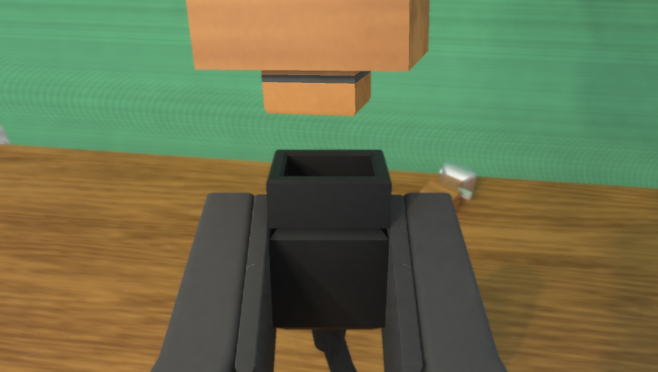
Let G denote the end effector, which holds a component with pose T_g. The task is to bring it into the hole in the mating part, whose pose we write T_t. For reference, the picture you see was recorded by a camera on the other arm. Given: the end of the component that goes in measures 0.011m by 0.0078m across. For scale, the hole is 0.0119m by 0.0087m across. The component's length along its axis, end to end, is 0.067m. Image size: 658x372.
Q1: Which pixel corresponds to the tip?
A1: (319, 107)
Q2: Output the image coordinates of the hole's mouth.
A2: (328, 163)
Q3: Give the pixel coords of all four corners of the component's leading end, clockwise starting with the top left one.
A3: (267, 112), (290, 99), (368, 101), (353, 115)
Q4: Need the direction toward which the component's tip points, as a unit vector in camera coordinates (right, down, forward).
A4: [0.04, 0.93, 0.36]
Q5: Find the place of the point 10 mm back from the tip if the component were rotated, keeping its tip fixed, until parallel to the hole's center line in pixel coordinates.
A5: (318, 21)
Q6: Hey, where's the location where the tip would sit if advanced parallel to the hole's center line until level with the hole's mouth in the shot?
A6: (319, 176)
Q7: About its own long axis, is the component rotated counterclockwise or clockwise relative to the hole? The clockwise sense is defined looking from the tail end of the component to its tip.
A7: Clockwise
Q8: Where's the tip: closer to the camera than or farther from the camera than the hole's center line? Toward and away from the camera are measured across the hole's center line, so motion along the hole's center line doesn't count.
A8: Closer
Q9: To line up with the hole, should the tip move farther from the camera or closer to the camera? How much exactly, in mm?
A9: Farther, 4.7 mm
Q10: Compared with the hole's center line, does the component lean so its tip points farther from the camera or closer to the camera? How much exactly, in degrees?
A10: Closer, 1 deg
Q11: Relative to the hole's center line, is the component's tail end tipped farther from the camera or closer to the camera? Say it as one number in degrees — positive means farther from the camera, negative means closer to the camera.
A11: 1
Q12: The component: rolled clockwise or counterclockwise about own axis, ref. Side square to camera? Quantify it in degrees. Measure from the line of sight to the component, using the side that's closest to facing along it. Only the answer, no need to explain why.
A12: Clockwise, 19 deg
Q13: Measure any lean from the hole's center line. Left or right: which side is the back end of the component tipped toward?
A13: Left
